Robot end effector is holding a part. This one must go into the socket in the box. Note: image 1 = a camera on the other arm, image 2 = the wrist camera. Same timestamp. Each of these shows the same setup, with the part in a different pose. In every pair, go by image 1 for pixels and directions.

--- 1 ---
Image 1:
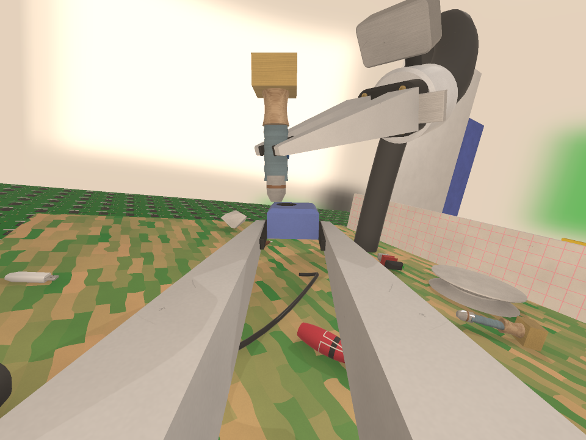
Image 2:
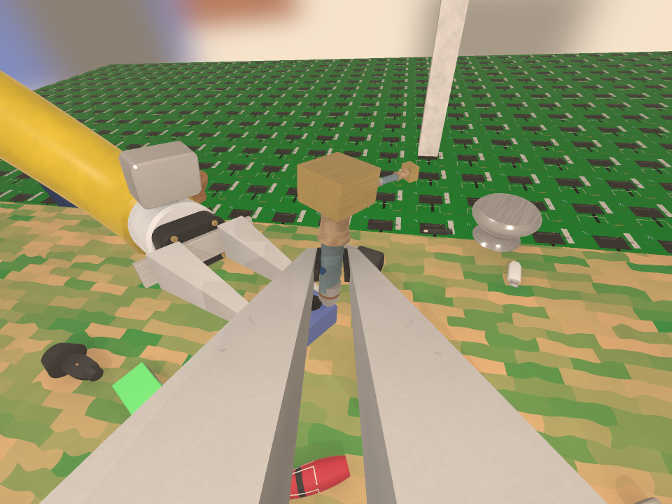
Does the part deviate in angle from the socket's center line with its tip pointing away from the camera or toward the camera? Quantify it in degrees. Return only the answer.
2° toward

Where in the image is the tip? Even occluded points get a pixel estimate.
(276, 201)

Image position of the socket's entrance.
(286, 204)

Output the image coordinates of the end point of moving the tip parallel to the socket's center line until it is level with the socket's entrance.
(276, 202)

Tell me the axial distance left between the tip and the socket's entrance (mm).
1

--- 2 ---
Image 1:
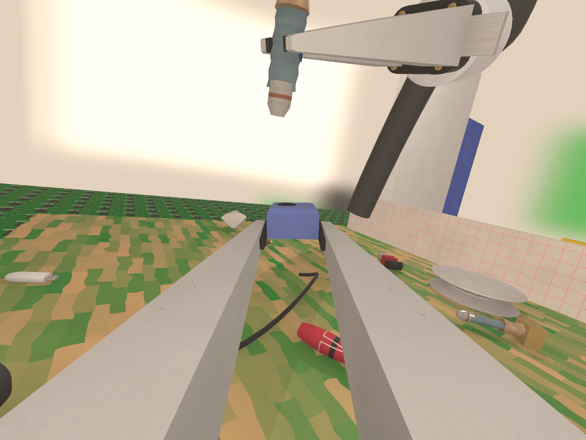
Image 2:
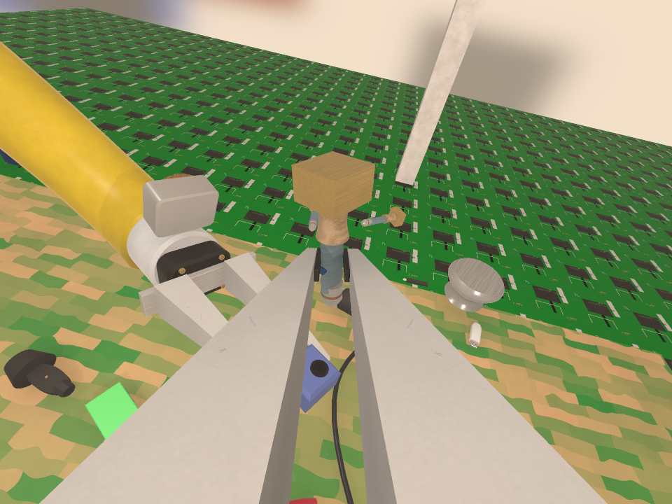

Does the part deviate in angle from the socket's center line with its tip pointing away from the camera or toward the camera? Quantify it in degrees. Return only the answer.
10° away

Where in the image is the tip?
(277, 116)

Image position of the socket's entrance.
(286, 204)

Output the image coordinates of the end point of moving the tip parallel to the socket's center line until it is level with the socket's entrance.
(276, 207)

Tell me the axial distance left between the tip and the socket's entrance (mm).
47

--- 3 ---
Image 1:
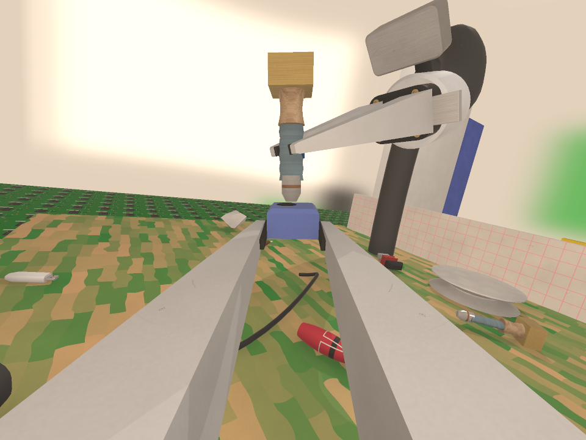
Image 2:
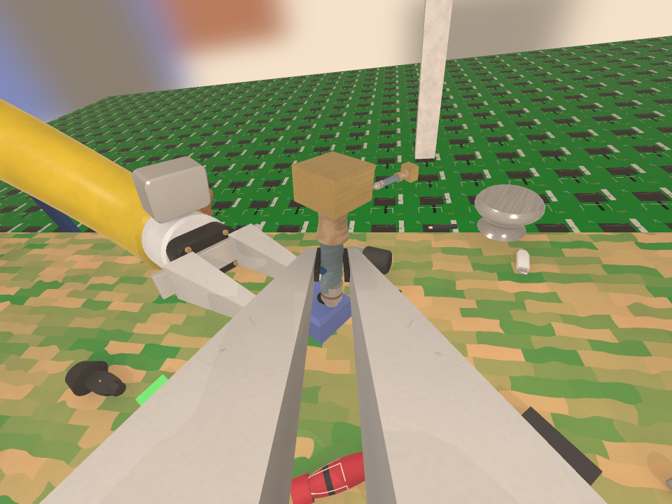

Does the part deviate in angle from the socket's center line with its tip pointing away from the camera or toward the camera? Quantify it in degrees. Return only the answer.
3° toward

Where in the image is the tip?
(291, 201)

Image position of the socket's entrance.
(286, 204)

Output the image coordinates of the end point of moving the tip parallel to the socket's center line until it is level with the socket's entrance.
(291, 203)

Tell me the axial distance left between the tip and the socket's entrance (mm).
1
